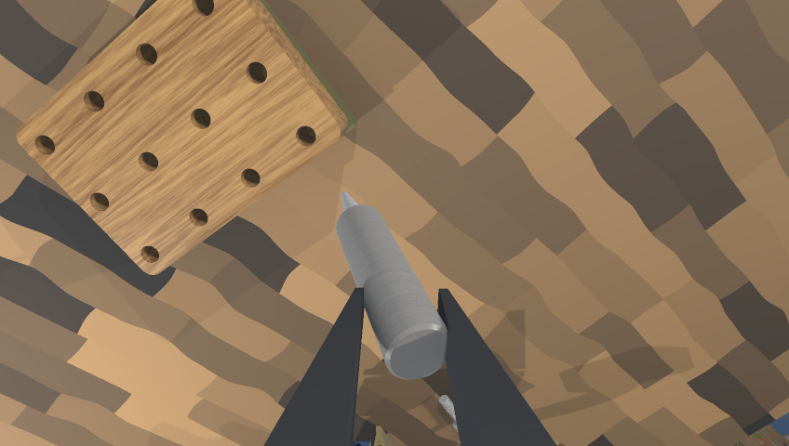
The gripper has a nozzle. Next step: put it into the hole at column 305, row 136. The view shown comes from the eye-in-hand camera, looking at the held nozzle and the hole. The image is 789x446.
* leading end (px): [344, 193]
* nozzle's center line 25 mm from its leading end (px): [355, 218]
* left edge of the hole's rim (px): [295, 136]
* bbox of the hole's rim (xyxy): [295, 125, 315, 146]
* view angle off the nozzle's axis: 26 deg
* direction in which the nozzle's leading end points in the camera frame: [-0.28, -0.45, 0.85]
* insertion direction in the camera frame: [0.02, -0.34, 0.94]
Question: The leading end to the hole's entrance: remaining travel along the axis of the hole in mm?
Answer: Hard to tell when looking along the axis: roughly 46 to 76 mm. A look from the side would settle it.
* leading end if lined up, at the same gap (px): [273, 162]
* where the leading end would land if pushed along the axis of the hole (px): [358, 160]
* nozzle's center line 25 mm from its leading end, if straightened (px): [336, 211]
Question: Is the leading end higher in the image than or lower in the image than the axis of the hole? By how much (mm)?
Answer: lower, 14 mm
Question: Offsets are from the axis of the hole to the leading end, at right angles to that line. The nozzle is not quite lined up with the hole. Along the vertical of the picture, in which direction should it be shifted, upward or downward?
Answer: Upward
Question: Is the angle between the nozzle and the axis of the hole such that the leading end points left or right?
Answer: left
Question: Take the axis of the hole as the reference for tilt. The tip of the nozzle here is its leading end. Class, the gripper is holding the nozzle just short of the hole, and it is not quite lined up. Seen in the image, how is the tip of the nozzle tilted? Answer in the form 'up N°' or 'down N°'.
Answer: up 8°
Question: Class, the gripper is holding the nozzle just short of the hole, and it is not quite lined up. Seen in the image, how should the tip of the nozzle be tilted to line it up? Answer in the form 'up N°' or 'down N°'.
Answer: down 8°
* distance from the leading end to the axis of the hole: 34 mm
